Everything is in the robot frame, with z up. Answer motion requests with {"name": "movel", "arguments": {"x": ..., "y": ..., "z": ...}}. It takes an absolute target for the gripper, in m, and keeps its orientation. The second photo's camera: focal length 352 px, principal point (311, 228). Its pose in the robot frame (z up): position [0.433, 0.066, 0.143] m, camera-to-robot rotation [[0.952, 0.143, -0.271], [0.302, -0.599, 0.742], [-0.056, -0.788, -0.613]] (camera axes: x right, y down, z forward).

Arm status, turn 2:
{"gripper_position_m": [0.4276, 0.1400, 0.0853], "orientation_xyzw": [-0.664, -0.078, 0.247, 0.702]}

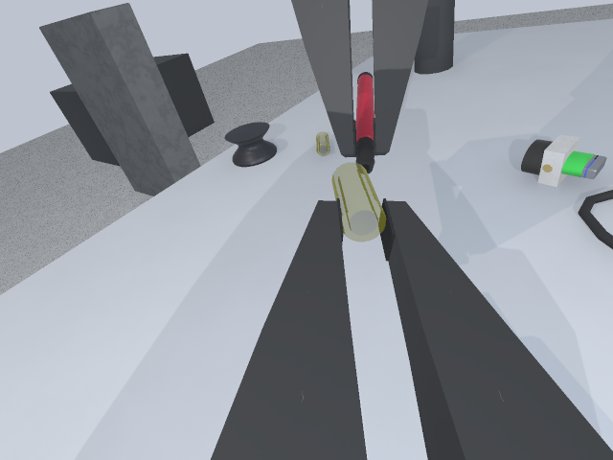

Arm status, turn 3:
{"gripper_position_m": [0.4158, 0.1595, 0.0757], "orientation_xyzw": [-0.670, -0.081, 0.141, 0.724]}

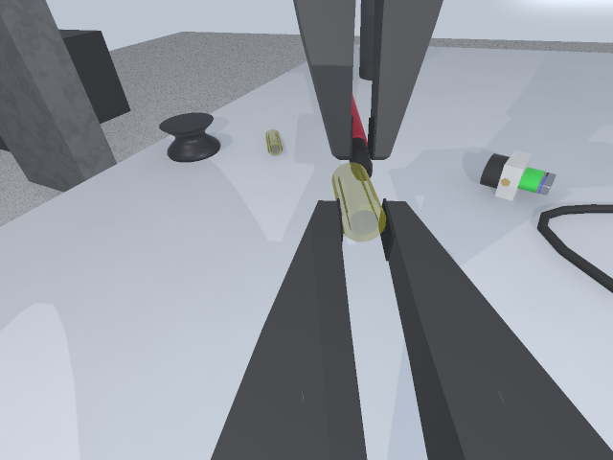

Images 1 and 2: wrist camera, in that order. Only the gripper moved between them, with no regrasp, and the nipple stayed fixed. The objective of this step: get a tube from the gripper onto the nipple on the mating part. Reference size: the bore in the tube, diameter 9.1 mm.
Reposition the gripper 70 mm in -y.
{"name": "movel", "arguments": {"x": 0.4158, "y": 0.0895, "z": 0.0757}}

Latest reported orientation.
[-0.670, -0.081, 0.141, 0.724]
